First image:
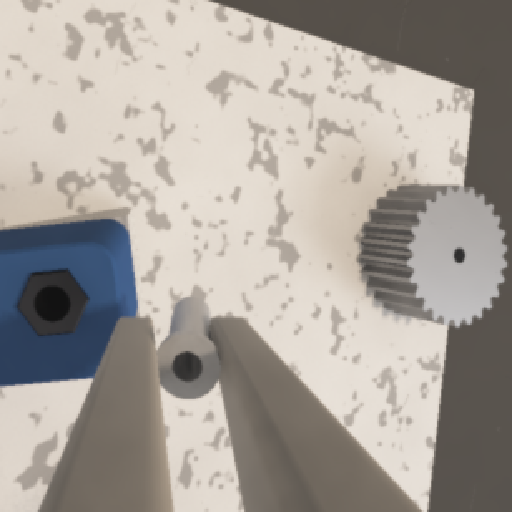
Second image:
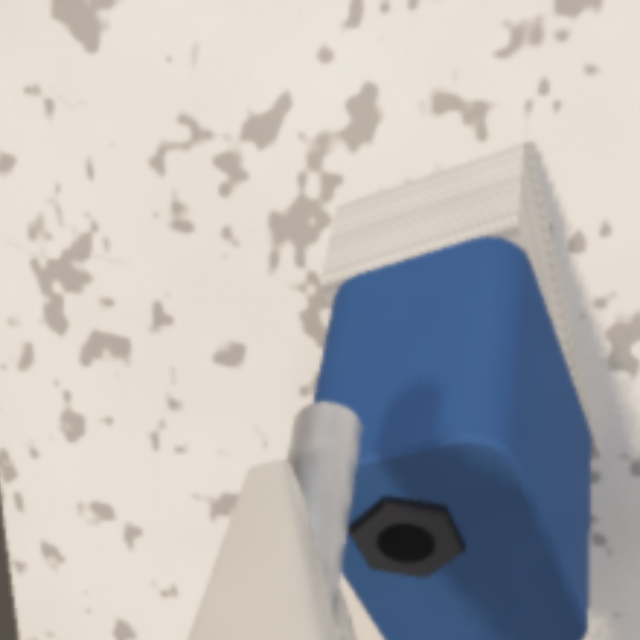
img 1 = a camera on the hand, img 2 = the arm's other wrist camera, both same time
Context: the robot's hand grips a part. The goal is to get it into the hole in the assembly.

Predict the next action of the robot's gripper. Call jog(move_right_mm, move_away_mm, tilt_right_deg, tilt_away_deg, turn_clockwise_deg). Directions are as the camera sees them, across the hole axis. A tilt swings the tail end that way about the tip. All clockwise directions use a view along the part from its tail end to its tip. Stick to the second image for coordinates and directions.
jog(11.7, 27.9, -1, -2, 0)
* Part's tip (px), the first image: (191, 315)
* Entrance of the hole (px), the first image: (52, 303)
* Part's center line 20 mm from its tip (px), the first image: (189, 345)
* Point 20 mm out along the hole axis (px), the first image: (32, 330)
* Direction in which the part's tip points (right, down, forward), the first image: [0.12, -0.02, 0.99]
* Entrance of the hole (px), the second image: (405, 543)
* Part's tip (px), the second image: (327, 427)
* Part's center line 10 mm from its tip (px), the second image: (316, 494)
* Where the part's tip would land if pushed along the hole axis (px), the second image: (337, 373)
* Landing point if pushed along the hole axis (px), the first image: (191, 304)
